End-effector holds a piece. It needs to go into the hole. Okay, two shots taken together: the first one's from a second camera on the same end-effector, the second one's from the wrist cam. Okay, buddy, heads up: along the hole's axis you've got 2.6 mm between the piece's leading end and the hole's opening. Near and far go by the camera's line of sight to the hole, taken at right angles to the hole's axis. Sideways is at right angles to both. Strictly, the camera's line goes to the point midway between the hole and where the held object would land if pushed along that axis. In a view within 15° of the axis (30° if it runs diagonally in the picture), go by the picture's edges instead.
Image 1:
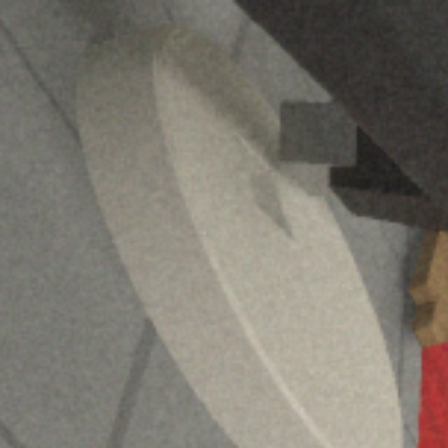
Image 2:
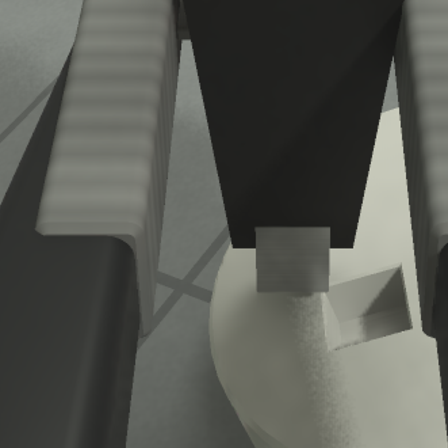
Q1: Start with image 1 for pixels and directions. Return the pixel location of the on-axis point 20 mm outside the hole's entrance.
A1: (447, 135)

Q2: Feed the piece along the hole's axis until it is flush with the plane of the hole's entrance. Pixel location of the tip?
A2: (270, 156)

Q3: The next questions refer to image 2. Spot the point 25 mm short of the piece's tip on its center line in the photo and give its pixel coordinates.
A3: (293, 52)

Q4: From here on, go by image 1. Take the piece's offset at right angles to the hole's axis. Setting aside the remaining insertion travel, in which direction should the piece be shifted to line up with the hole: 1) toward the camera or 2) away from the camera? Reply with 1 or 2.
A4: 1

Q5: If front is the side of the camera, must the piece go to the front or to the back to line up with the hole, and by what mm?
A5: To the front, 6.9 mm.

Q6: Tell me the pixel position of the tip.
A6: (293, 149)

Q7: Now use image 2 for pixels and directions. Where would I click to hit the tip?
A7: (292, 266)

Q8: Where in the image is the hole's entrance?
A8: (364, 306)

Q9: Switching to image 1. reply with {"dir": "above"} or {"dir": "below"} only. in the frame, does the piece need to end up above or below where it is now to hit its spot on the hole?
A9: {"dir": "below"}

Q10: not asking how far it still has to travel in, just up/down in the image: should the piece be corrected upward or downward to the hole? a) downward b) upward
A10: a

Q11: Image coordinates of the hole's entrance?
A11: (264, 186)

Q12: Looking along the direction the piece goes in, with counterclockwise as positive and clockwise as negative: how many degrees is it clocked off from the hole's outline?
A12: -4°

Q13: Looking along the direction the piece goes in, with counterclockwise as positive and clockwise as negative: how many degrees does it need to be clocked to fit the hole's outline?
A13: 4°

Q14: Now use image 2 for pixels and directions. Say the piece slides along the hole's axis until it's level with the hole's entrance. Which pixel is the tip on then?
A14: (301, 285)

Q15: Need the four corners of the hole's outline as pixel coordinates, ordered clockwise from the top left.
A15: (322, 286), (398, 264), (410, 327), (329, 349)

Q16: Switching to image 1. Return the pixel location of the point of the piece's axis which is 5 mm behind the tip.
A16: (339, 151)

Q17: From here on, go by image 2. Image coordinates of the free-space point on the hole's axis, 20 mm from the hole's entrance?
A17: (295, 149)

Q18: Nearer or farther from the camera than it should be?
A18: farther

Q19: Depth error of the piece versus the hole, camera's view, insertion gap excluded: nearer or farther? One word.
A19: farther
